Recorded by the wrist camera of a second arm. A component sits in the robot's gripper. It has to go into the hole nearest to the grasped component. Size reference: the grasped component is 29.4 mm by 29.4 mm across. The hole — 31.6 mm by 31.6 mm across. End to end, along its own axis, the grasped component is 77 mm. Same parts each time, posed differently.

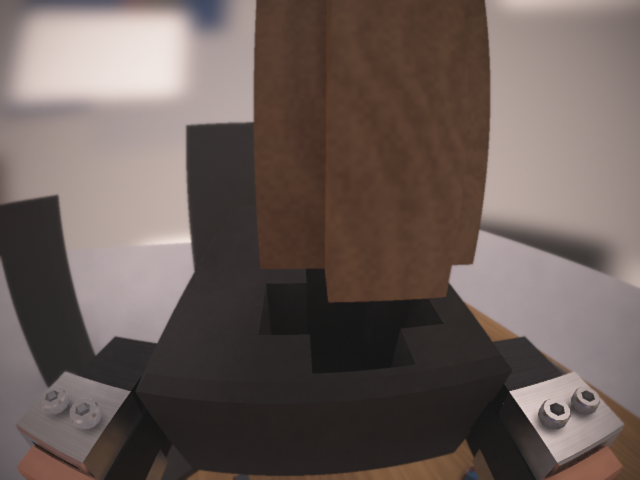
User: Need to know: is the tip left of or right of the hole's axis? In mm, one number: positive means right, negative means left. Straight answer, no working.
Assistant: 1.9
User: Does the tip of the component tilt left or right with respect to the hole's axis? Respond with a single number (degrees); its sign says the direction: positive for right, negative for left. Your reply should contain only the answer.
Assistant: 1
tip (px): [366, 249]
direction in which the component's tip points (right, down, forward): [0.00, 0.94, 0.33]

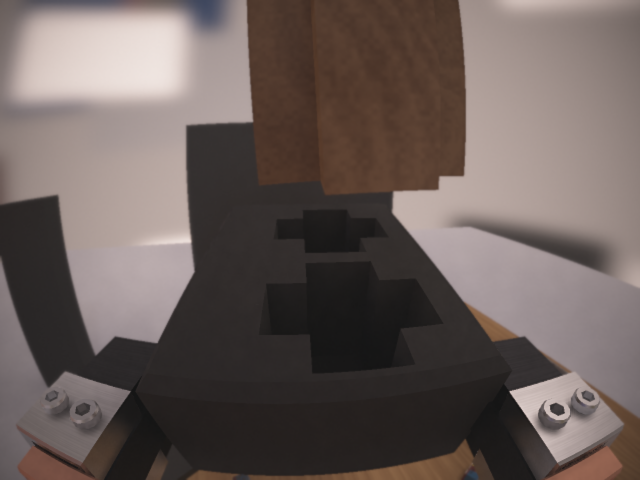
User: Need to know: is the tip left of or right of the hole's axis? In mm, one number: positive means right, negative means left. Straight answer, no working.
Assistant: 0.2
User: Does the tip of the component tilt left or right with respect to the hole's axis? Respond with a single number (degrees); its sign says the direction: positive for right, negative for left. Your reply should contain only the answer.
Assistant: 4
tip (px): [359, 170]
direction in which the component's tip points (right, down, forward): [0.05, 0.92, 0.38]
